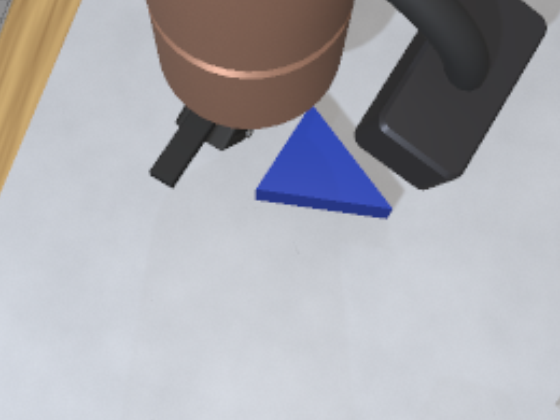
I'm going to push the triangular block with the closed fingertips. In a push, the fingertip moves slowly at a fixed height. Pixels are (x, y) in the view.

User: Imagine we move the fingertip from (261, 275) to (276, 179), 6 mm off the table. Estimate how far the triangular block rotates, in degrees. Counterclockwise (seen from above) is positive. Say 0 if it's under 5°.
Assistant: -30
